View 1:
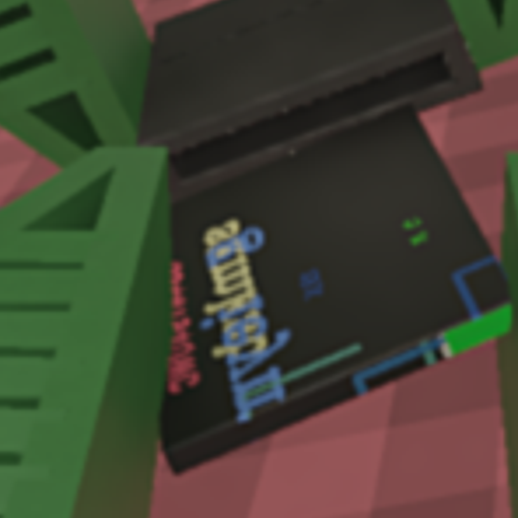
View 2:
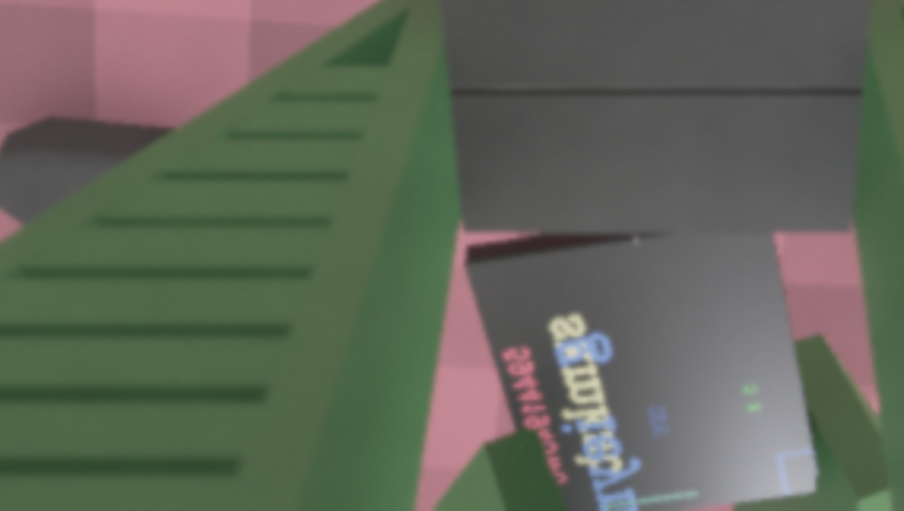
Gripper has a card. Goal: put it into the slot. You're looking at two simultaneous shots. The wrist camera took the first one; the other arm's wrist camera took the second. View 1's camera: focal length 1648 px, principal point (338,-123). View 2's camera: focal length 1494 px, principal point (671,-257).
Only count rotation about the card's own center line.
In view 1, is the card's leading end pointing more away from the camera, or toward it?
Away

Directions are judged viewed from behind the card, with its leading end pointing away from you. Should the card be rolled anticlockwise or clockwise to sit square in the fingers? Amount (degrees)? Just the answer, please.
21° clockwise

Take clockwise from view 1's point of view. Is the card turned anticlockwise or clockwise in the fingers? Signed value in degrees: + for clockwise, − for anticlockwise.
-21

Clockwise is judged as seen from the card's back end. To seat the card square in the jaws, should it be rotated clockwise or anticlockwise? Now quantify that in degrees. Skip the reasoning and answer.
21° clockwise

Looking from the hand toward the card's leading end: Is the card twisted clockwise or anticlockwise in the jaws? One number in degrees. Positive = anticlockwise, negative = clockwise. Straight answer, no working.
21
